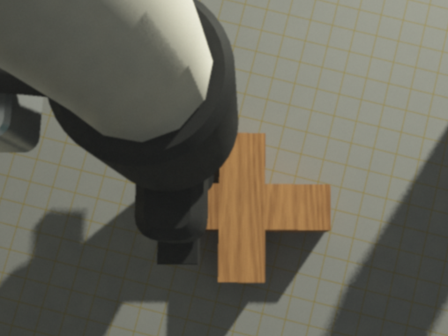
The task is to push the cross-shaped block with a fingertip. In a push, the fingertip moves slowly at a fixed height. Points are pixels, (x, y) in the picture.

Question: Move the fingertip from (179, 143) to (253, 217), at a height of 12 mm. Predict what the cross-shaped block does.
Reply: It slides along with almost no turn.
